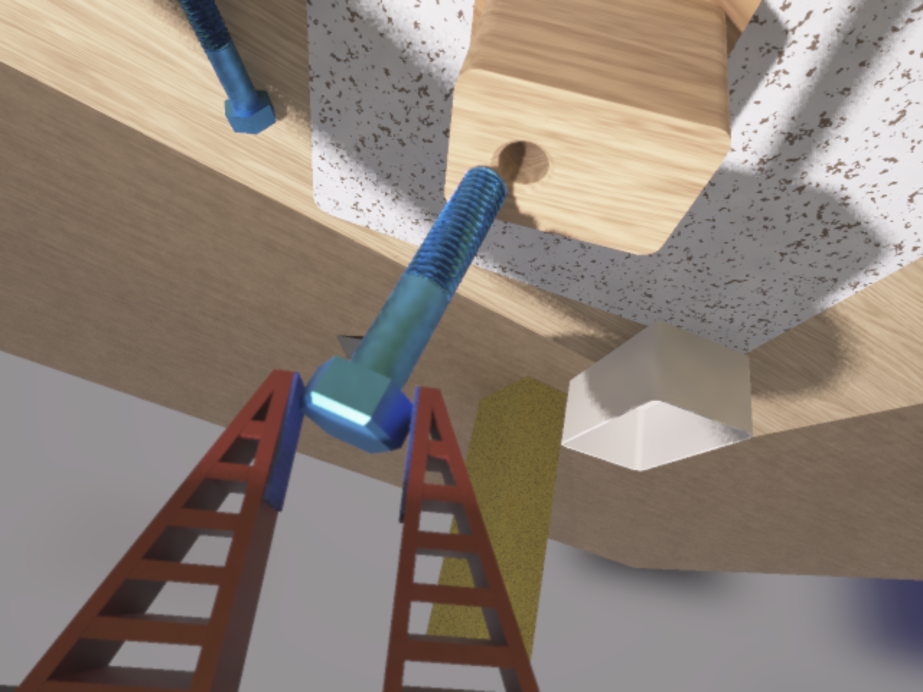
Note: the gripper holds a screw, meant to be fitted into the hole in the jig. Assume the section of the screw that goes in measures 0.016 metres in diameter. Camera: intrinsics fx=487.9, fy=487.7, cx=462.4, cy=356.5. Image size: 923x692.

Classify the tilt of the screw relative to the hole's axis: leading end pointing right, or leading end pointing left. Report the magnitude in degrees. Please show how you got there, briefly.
Leading end at [485, 186]
50 mm back along its center line: [420, 298]
If it were straight, that would be at [450, 310]
The difference has a component of 31.5 px left
At about 3.54 px/mm, that's 31.5 / 3.54 = 8.9 mm
Its rear end leans asin(8.9 / 50) = 10° that way, so its leading end points right
Final answer: 10° right
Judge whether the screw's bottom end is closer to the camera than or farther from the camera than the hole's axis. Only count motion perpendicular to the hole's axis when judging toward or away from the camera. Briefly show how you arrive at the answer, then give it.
Leading end at [485, 186], hole at [522, 168]
Gap along the axis ≈ 1.4 mm
Pushed straight in, it lands at [486, 183]
Its miss has a component of 24.3 px farther from the camera
Scale that way ≈ 2.48 px/mm
Offset = 24.3 / 2.48 = 9.8 mm
Final answer: farther
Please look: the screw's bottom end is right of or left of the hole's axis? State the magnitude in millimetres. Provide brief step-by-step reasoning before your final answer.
Leading end at [485, 186], hole at [522, 168]
Gap along the axis ≈ 1.4 mm
Pushed straight in, it lands at [486, 183]
Its miss has a component of 30.7 px left
Scale that way ≈ 3.1 px/mm
Offset = 30.7 / 3.1 = 9.9 mm
Final answer: 9.9 mm left
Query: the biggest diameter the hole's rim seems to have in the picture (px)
52
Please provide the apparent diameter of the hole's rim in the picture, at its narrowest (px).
42
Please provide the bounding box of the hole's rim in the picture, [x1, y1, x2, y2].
[496, 145, 548, 188]
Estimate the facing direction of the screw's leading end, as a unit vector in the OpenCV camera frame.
[0.39, -0.80, 0.46]
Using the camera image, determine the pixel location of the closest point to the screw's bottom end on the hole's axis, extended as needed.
[521, 171]
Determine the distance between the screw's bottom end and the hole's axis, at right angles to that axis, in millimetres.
13.9
